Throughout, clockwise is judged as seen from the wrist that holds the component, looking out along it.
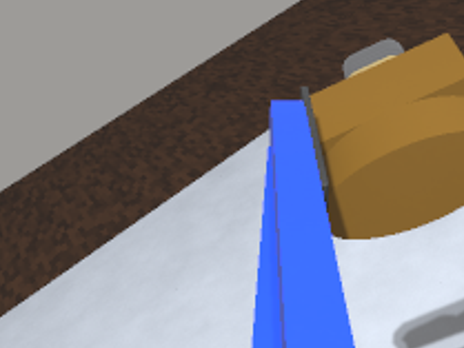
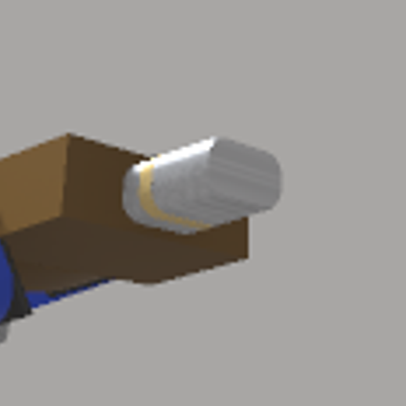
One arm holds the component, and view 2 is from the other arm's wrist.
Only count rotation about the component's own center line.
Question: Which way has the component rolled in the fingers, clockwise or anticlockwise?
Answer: Anticlockwise
